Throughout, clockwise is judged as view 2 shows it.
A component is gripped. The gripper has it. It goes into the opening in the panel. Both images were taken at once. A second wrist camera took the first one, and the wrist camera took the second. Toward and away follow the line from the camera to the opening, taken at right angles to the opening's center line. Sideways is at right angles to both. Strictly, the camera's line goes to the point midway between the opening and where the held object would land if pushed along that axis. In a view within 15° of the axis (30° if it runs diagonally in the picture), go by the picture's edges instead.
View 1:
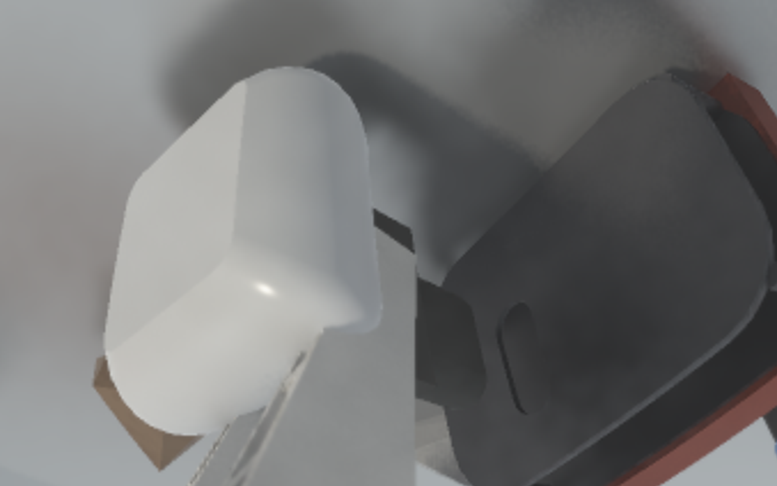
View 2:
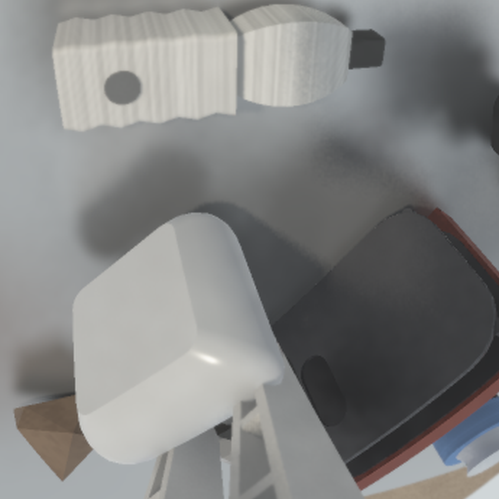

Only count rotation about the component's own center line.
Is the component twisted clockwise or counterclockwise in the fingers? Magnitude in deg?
9° clockwise

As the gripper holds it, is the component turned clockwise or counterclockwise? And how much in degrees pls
9° clockwise
